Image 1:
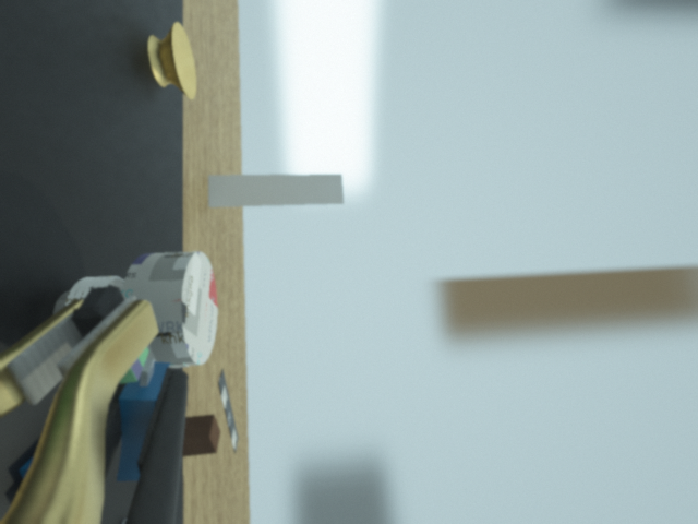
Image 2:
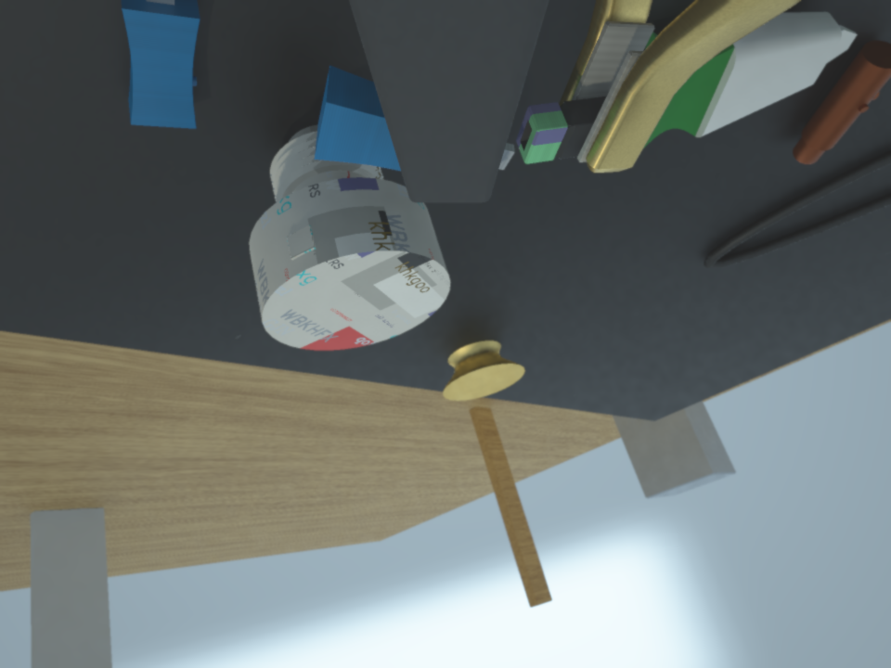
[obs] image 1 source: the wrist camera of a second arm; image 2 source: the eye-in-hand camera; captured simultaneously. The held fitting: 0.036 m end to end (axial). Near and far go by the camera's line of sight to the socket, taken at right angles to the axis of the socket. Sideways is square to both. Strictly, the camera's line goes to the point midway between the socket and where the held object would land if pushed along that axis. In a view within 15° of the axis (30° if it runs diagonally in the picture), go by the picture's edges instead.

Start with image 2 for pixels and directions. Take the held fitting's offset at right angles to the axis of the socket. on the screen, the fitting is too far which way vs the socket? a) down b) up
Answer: a
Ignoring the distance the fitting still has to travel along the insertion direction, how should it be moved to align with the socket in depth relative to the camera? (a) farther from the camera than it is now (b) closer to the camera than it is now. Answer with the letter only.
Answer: b
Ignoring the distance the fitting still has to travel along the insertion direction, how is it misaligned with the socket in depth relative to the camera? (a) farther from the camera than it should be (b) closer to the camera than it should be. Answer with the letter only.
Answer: a
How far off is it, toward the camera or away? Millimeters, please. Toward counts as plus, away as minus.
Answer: -1 mm
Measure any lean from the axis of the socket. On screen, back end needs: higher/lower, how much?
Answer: Lower, 19°
